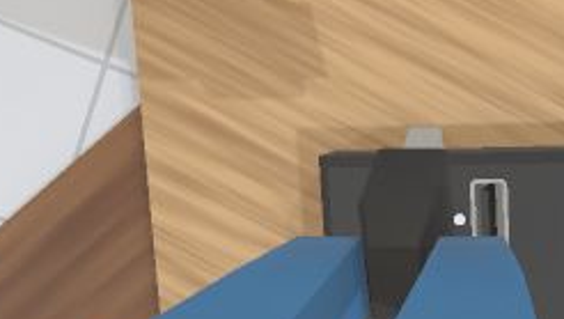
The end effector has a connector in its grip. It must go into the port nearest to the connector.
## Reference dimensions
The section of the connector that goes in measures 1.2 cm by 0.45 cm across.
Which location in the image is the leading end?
(428, 165)
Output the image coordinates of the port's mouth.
(489, 218)
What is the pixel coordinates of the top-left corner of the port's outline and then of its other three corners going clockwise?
(474, 183), (502, 182), (505, 253), (477, 254)
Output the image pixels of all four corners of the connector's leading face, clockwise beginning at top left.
(409, 126), (441, 126), (447, 203), (416, 203)
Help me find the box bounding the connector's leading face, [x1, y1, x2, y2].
[409, 126, 447, 203]
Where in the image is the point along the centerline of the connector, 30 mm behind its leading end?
(398, 281)
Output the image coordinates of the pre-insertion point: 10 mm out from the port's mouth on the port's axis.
(482, 227)
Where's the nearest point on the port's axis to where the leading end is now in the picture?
(461, 252)
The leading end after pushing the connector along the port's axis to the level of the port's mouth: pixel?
(463, 147)
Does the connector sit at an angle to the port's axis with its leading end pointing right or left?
Left
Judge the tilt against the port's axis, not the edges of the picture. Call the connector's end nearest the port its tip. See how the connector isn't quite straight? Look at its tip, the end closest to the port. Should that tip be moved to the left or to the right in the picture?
Right
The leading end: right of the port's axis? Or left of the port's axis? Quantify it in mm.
Left, 4.4 mm
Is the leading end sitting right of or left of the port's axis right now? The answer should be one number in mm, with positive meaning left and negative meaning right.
4.4
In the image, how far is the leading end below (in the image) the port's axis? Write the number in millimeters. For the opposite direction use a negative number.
-12.4
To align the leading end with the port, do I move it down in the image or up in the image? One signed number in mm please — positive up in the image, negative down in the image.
-12.4
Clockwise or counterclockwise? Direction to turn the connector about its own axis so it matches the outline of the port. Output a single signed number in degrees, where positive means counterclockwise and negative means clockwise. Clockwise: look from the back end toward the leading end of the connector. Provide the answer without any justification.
2
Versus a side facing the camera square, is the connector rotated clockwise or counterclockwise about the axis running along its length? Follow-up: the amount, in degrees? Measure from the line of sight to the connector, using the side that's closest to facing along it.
Counterclockwise, 17°
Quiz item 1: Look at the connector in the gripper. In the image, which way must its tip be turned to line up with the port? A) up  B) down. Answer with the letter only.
B
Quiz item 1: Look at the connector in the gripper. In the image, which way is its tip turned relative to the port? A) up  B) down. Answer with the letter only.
A
